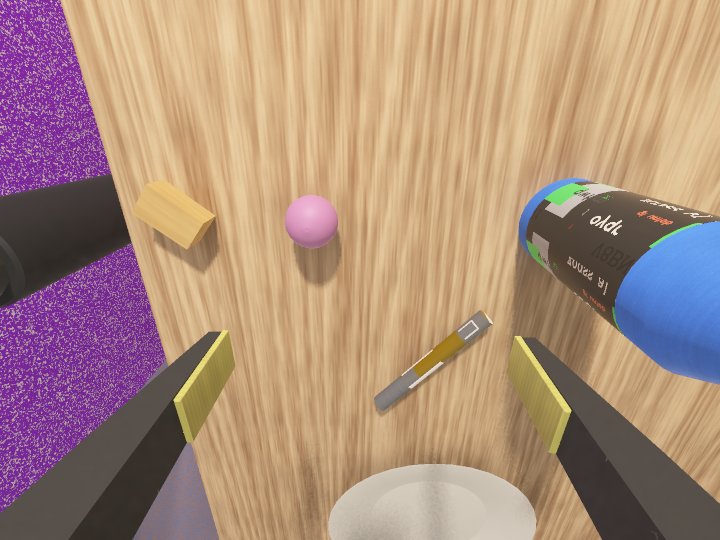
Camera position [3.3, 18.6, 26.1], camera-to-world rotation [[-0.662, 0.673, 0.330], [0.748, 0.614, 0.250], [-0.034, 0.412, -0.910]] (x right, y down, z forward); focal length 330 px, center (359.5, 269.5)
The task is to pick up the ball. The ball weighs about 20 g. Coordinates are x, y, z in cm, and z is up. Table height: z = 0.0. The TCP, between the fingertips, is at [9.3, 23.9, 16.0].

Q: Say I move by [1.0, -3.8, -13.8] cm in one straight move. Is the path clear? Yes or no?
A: Yes
